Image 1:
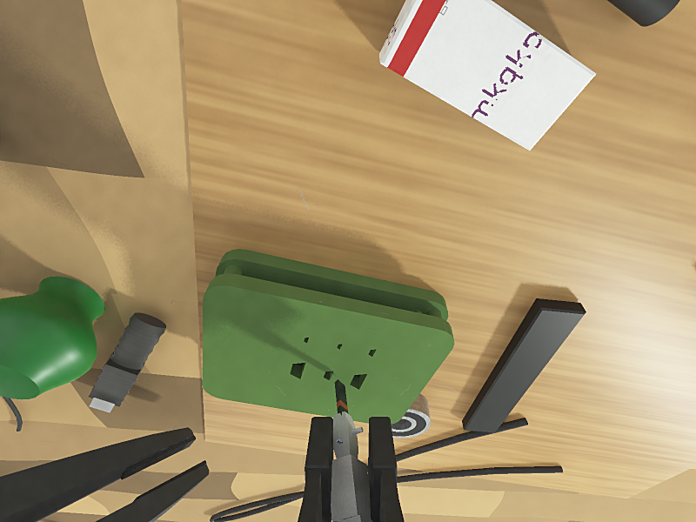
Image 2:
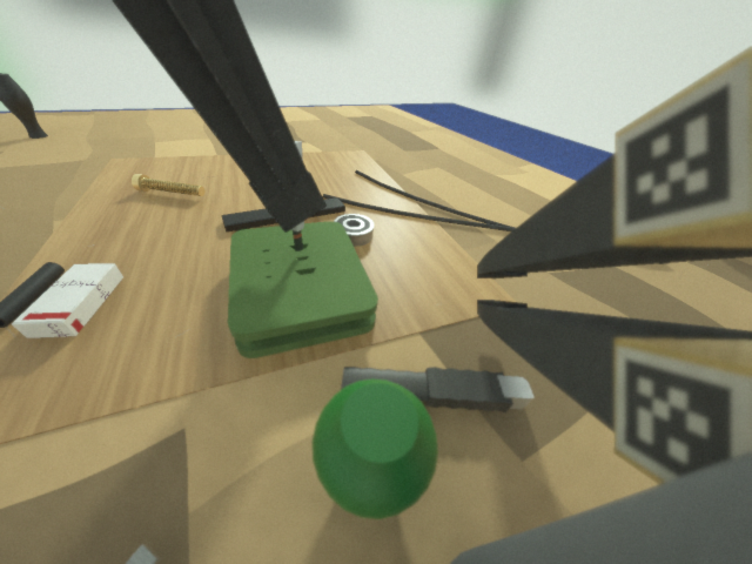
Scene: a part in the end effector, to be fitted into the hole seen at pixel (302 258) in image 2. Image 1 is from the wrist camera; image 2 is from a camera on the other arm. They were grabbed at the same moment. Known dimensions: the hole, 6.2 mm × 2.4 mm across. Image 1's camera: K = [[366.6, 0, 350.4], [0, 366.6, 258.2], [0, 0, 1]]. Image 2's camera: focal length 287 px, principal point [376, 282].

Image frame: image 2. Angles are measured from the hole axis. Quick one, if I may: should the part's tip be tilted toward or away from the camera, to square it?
Away
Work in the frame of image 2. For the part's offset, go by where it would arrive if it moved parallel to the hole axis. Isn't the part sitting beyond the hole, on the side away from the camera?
Yes
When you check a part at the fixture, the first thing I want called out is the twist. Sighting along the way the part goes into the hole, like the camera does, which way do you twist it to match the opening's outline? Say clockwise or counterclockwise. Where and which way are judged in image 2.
clockwise
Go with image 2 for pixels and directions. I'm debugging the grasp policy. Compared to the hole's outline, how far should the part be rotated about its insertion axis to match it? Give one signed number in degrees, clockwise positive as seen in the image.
42°
